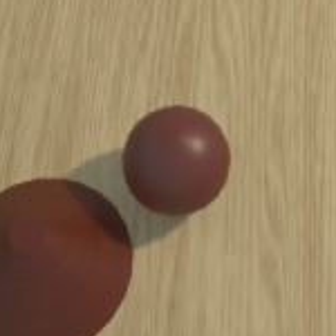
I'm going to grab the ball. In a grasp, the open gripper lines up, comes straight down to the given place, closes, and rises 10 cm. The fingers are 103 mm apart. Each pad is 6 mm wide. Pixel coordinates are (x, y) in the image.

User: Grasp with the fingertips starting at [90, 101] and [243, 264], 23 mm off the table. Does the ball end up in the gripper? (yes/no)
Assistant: yes
